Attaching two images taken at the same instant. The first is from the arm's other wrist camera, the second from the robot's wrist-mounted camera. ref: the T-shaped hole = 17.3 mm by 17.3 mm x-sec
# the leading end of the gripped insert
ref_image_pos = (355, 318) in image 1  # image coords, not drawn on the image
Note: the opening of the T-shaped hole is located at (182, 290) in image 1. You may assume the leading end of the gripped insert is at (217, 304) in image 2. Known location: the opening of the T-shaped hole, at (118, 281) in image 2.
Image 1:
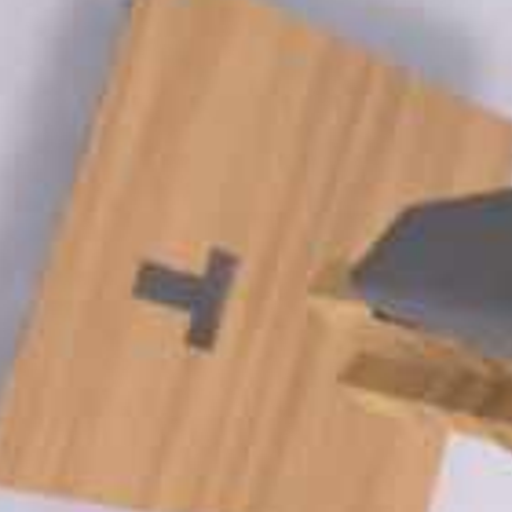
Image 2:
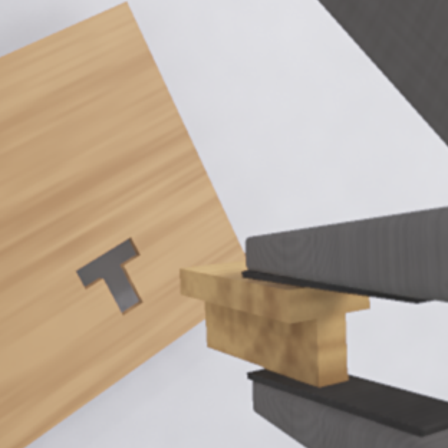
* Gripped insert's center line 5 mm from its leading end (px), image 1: (376, 321)
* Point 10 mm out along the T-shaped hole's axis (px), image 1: (208, 294)
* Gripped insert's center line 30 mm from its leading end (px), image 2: (303, 327)
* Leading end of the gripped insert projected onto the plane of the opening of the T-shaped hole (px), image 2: (116, 277)
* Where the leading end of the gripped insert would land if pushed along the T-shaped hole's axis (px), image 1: (189, 292)
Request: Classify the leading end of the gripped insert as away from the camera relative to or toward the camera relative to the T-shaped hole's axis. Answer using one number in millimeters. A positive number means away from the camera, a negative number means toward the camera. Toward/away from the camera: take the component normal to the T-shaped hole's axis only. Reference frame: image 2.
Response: -1
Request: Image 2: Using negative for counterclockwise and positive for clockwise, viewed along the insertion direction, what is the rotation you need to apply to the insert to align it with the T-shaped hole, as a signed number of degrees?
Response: -25°
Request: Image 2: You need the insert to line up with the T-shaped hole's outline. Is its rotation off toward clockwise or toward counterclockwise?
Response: It's off toward clockwise.
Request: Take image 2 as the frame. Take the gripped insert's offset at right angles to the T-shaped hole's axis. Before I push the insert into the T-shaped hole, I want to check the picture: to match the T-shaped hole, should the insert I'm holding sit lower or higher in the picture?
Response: lower
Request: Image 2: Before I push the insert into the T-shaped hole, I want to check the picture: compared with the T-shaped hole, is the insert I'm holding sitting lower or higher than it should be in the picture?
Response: higher
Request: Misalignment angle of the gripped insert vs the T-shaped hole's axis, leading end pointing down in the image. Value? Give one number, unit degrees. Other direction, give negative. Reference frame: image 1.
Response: 0
